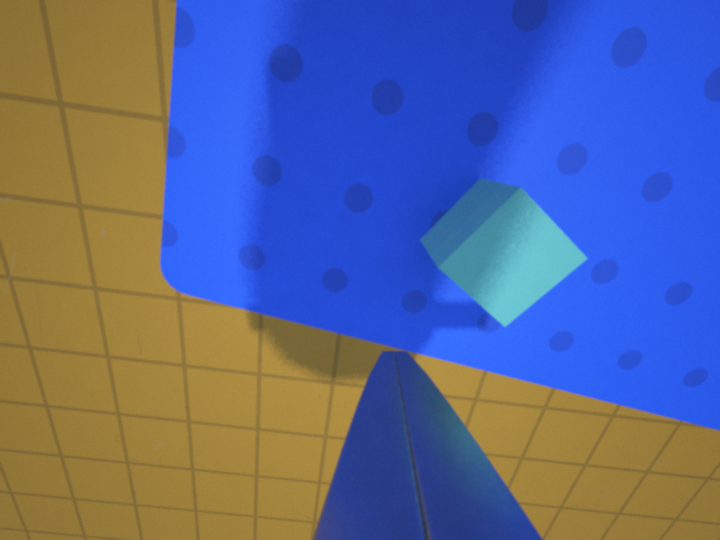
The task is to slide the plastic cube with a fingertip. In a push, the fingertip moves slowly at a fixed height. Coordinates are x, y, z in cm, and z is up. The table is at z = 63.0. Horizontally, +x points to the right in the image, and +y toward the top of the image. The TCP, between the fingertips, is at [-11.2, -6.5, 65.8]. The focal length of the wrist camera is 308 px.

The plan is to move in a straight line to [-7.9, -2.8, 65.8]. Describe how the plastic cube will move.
It slides along with almost no turn.

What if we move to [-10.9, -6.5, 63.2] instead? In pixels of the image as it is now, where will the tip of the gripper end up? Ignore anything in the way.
[394, 323]

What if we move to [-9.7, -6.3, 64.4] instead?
[426, 335]

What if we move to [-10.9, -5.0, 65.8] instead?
[401, 327]
